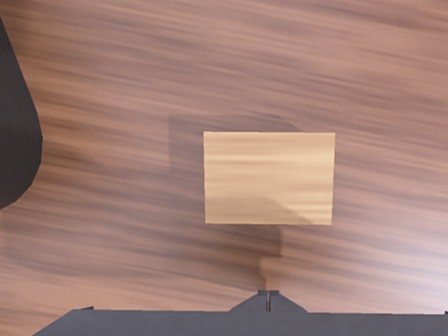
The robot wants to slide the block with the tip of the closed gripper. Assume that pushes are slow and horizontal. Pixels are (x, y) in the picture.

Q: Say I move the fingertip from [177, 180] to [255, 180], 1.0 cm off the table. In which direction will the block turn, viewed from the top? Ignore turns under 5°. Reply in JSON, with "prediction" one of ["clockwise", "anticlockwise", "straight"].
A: {"prediction": "straight"}
